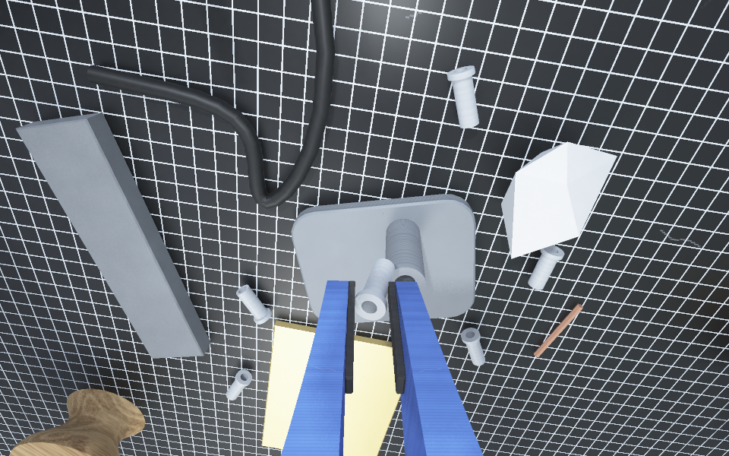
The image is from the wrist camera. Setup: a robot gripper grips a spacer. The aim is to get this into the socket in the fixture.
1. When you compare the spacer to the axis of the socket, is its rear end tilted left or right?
Left
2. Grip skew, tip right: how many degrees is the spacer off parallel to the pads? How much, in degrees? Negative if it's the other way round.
15
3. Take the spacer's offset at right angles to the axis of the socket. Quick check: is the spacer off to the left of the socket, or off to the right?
It's off to the left.
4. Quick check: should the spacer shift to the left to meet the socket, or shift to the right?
It should shift to the right.
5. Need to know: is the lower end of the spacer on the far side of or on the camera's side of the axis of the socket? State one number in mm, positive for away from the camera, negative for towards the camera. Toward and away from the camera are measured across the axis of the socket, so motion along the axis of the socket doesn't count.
-12.2
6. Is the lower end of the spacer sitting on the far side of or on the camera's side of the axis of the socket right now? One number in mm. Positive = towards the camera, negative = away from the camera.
12.2
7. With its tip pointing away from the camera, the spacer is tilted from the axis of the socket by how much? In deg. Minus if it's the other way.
1
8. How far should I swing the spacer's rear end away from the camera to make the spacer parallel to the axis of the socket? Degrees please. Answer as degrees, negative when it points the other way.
1
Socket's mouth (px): [405, 283]
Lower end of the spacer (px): [384, 267]
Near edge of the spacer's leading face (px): [384, 258]
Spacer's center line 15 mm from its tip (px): [372, 297]
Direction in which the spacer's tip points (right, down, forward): [0.26, -0.48, 0.84]
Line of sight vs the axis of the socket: 39°
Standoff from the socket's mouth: 7.1 mm
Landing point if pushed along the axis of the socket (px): [384, 254]
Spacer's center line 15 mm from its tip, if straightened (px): [383, 299]
